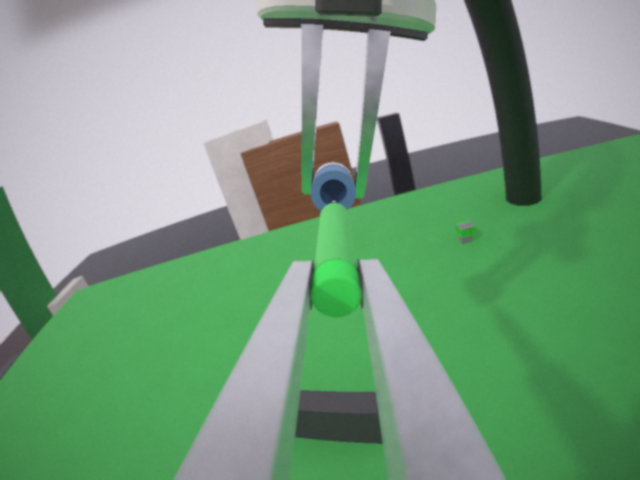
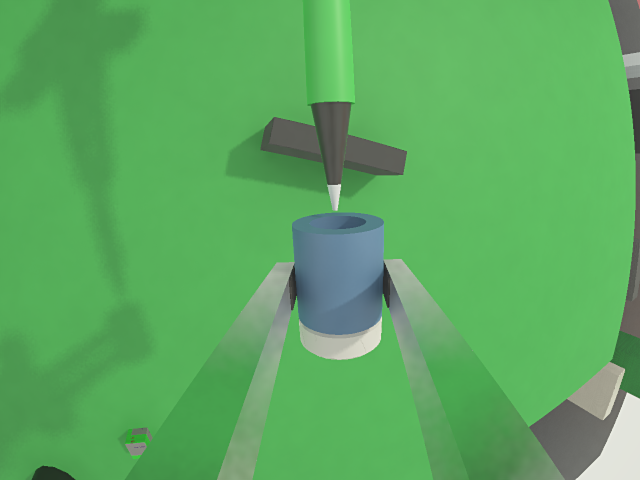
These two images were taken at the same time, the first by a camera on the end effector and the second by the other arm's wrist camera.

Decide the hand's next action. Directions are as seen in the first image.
Move the held marker 6 mm toward the top of the picture. Then guide it straight in.
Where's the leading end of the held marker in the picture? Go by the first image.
[334, 201]
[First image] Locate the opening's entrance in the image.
[333, 192]
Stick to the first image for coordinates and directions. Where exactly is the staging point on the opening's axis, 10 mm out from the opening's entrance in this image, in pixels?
[333, 195]
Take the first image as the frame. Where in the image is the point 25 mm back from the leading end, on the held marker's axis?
[334, 211]
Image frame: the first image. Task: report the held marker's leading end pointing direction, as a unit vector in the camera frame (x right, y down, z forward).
[0.03, -0.34, 0.94]
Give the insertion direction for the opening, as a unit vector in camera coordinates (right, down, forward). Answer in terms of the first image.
[0.03, -0.34, 0.94]
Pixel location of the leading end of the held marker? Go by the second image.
[335, 210]
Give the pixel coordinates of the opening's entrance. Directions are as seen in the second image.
[337, 222]
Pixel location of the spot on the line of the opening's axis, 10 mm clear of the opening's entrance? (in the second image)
[337, 192]
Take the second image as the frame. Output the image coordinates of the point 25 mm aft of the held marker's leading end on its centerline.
[332, 138]
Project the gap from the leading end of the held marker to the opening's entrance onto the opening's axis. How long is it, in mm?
3 mm
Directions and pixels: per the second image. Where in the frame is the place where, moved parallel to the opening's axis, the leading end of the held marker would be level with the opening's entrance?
[335, 218]
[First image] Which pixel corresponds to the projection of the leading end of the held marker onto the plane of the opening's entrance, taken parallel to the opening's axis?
[334, 200]
